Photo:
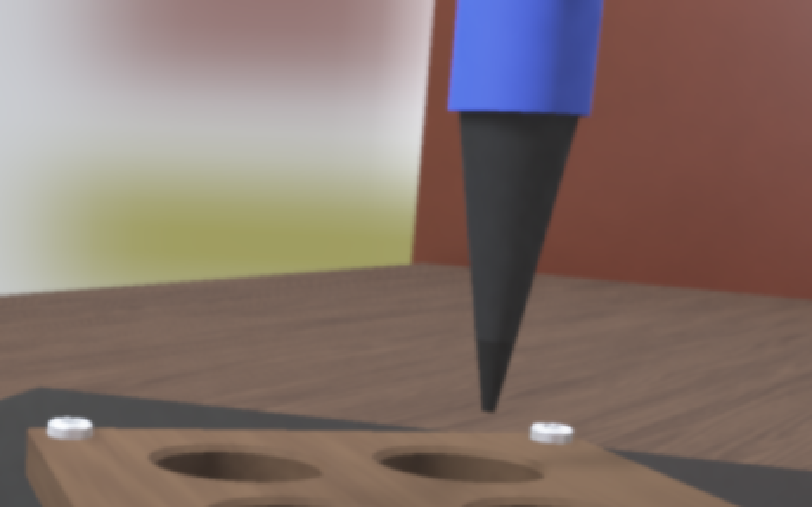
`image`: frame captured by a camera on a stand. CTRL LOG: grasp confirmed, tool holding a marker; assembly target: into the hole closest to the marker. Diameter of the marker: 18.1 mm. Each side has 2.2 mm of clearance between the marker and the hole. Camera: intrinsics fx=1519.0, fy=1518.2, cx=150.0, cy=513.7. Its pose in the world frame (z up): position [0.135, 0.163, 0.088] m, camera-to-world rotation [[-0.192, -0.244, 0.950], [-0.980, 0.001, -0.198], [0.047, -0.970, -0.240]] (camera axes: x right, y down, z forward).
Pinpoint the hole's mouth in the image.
(461, 463)

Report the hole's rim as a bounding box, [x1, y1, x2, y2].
[379, 446, 544, 481]

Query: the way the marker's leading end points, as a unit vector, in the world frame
[0.00, 0.00, -1.00]

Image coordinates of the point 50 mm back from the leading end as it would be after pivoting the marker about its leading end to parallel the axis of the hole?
(527, 30)

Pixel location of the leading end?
(488, 411)

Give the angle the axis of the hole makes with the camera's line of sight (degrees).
79°

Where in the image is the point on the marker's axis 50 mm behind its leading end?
(527, 30)

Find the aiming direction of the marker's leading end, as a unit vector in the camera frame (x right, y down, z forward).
[-0.05, 0.97, 0.24]

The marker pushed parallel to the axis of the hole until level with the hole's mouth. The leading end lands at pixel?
(483, 464)

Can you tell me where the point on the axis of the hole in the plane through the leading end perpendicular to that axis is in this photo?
(466, 410)

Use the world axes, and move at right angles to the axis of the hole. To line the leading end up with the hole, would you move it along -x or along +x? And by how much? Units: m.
0.000 m
